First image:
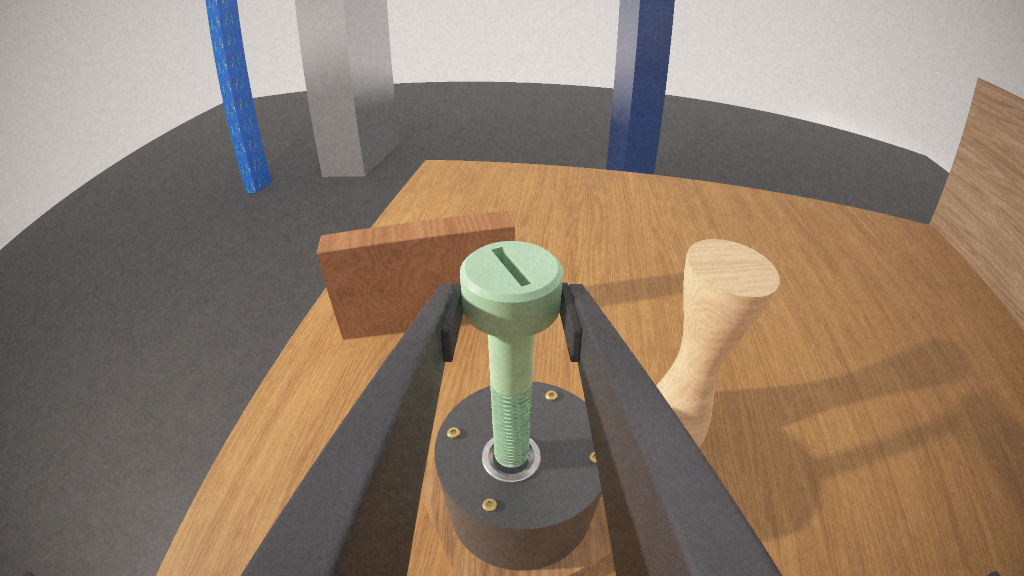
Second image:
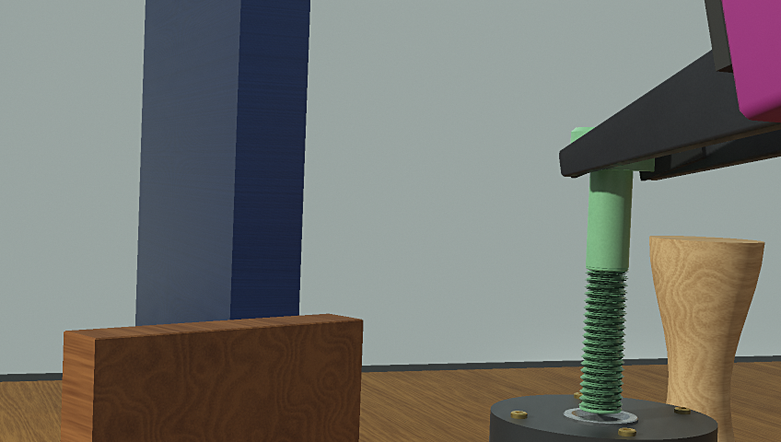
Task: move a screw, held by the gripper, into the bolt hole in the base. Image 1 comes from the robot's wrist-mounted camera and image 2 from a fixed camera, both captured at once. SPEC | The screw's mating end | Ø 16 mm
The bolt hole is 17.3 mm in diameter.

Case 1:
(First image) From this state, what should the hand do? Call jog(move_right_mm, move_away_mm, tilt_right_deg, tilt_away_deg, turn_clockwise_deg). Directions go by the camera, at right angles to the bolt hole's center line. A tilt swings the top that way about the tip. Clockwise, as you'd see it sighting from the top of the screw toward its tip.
jog(0.0, -0.2, 0, 0, 0)
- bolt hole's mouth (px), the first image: (511, 455)
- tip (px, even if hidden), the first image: (511, 453)
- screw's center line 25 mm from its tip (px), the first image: (511, 422)
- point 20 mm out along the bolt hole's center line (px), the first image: (511, 431)
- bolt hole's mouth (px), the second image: (600, 414)
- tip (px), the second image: (600, 410)
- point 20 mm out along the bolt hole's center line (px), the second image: (603, 360)
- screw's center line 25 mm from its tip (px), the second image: (603, 342)
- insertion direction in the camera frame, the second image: [-0.04, 1.00, 0.04]
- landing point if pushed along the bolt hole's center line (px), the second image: (600, 414)
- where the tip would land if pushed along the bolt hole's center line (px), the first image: (511, 455)

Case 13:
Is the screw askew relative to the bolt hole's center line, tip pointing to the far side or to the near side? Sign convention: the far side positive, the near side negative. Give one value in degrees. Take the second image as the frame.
0
